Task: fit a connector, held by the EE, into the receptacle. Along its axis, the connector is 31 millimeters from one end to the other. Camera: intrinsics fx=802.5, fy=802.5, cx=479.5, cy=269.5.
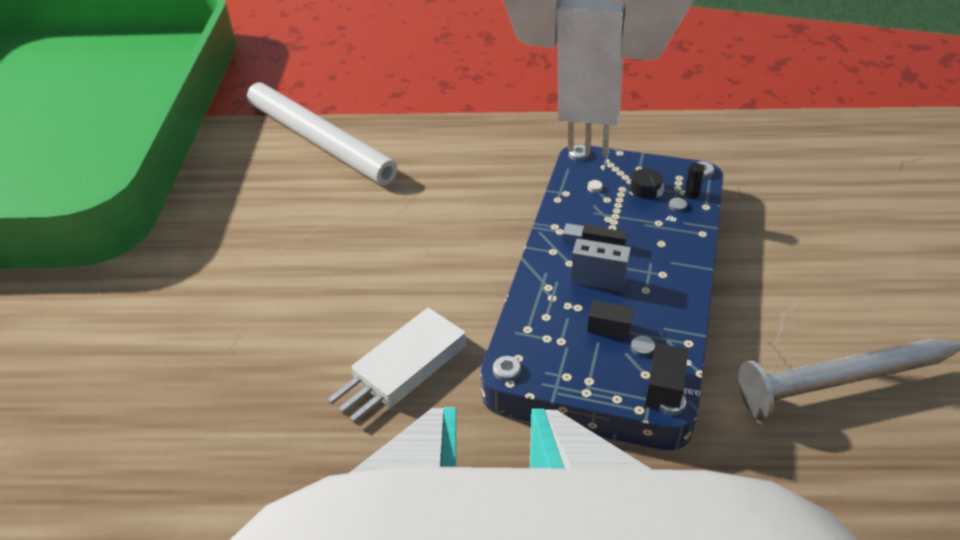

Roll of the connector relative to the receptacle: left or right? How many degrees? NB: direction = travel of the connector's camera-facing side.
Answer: 1 degree right
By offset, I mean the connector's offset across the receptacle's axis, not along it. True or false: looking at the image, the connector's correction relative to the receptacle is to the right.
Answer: True
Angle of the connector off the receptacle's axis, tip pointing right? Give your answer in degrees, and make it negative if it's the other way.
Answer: 2
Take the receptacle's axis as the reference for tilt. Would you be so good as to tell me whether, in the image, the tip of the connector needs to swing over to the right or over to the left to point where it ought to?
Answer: It needs to swing 2° over to the left.
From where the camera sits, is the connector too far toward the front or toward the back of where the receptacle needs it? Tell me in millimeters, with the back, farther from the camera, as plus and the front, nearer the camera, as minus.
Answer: +3.7 mm
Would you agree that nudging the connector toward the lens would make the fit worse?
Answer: No
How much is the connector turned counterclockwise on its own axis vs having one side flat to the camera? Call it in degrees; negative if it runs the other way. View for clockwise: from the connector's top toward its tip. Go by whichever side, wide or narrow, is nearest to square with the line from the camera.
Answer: -9
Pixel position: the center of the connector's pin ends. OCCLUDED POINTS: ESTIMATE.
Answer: [587, 152]
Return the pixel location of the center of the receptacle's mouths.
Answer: [601, 250]
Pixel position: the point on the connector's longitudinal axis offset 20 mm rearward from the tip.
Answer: [590, 62]
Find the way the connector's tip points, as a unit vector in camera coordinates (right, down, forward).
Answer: [0.07, 0.74, 0.67]
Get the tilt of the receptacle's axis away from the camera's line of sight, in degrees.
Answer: 49
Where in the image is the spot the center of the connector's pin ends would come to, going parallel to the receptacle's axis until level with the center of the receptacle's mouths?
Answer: [581, 237]
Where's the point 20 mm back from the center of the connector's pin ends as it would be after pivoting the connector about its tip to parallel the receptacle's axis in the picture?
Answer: [595, 63]
